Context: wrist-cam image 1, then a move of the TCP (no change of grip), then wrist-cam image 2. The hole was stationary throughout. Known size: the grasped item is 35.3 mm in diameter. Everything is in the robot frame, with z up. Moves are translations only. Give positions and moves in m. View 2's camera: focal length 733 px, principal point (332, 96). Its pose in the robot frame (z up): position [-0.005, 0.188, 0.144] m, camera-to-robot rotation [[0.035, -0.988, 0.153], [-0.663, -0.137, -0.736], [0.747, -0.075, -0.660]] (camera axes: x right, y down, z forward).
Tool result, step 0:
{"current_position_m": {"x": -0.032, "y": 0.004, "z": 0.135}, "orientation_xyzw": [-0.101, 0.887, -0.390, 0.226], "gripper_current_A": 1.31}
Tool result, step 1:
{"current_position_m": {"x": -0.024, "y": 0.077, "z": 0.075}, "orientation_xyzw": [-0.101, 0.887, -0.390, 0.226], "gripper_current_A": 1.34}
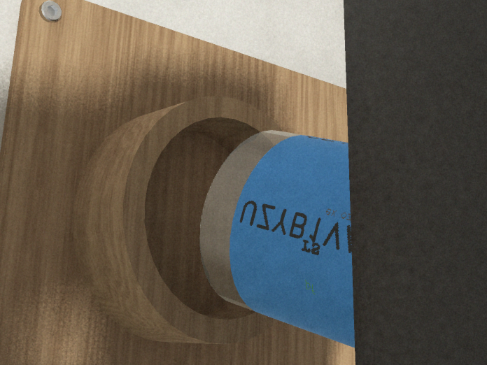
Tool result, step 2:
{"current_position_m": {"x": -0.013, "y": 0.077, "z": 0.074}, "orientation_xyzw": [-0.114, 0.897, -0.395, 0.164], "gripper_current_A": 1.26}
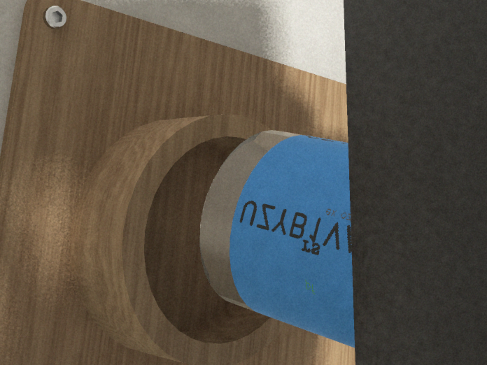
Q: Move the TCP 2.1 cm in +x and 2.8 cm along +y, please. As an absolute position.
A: {"x": 0.008, "y": 0.105, "z": 0.074}
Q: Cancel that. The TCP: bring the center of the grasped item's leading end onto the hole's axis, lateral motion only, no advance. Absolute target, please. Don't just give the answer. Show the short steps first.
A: Now at {"x": -0.013, "y": 0.077, "z": 0.074}
Move by {"x": -0.005, "y": -0.003, "z": 0.000}
x: -0.013 - 0.005 = -0.018
y: 0.077 - 0.003 = 0.074
z: 0.074 + 0.000 = 0.074
Answer: {"x": -0.018, "y": 0.074, "z": 0.074}
